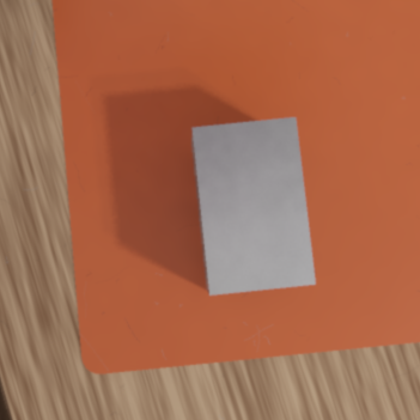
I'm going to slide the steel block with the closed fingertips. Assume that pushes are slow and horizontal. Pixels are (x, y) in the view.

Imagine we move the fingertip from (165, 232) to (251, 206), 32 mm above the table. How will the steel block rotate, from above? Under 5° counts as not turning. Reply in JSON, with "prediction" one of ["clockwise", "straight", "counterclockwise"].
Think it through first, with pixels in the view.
In the view, it goes mostly right.
The center of mass is at (248, 208).
The push's line passes through the center of mass.
Pushing right, through the center of mass, slides it with almost no turn.
Answer: {"prediction": "straight"}
